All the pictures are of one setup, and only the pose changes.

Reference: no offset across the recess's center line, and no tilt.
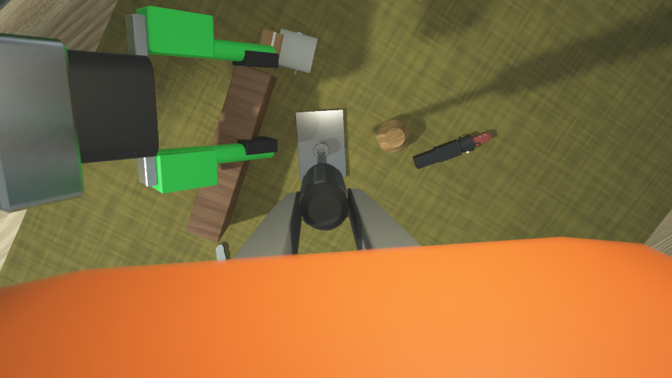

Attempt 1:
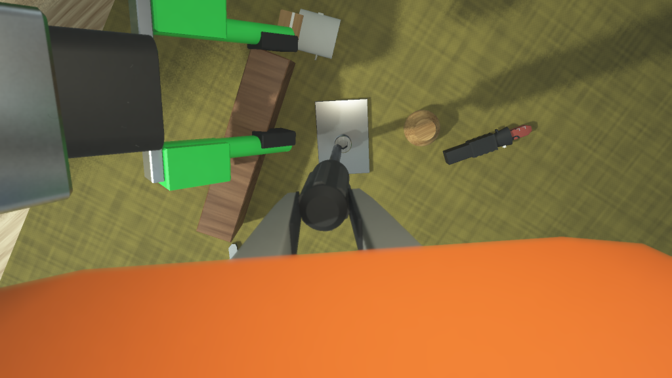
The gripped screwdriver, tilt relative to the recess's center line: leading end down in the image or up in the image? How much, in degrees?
Up, 2°
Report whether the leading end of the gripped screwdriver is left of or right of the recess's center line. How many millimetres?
Left, 3.5 mm
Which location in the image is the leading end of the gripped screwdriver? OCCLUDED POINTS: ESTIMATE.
[337, 148]
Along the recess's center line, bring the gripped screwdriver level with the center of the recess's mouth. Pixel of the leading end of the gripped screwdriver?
[337, 147]

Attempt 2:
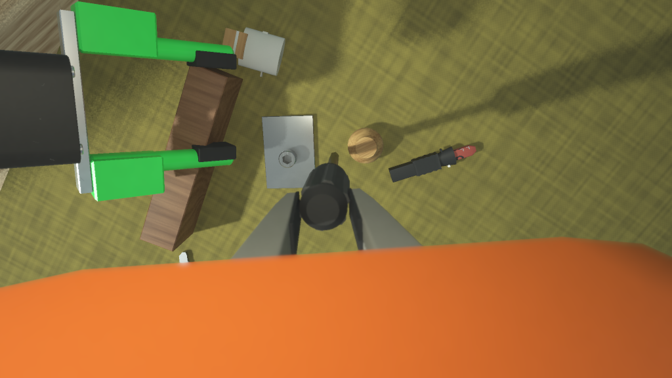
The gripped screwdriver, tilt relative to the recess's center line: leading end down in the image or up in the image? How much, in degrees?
0°
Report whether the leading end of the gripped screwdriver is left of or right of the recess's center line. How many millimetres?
Right, 31.9 mm
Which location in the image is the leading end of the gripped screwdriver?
[334, 156]
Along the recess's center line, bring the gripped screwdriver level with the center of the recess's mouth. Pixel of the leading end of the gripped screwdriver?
[334, 155]
